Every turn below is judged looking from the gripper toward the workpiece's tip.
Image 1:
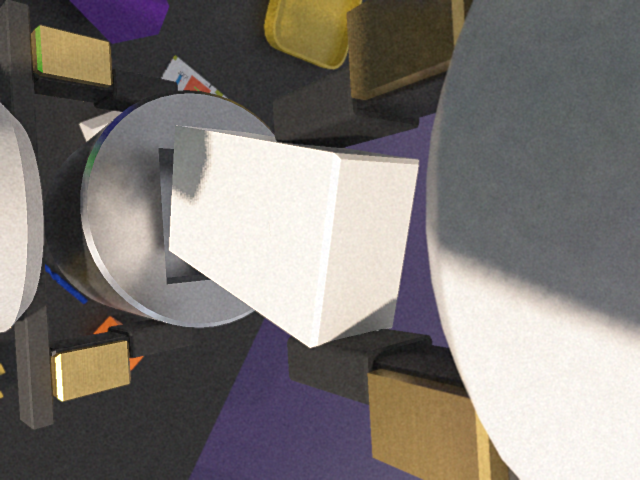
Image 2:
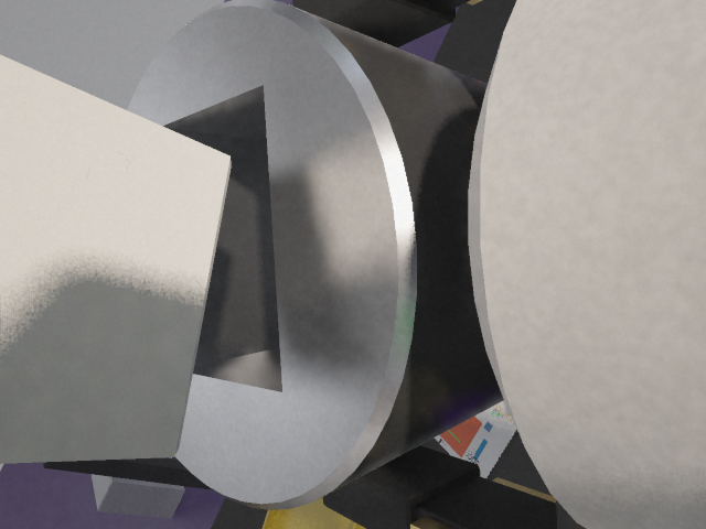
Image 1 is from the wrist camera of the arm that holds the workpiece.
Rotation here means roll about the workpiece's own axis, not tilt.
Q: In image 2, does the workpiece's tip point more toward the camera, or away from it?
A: away
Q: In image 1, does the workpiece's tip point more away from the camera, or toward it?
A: away
